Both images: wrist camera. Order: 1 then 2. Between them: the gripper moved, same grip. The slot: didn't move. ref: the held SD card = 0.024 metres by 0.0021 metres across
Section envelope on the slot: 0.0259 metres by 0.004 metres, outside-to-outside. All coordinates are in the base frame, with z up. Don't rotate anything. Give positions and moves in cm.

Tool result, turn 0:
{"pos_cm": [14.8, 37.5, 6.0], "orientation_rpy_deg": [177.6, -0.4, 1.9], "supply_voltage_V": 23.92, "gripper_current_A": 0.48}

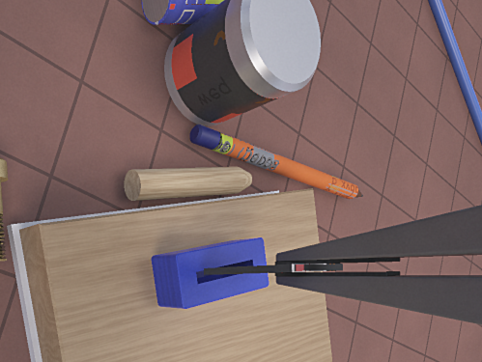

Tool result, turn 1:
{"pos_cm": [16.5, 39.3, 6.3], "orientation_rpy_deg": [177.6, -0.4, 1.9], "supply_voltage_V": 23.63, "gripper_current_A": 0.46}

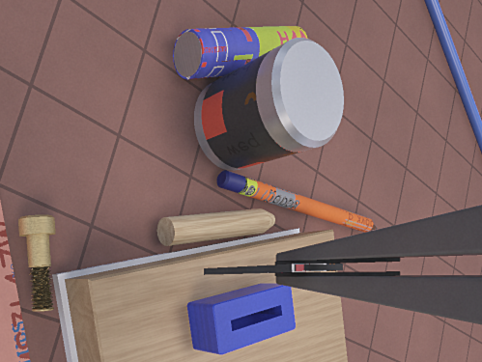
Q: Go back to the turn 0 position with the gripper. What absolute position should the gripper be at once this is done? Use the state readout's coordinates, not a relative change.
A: [14.8, 37.5, 6.0]

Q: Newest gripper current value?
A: 0.46 A
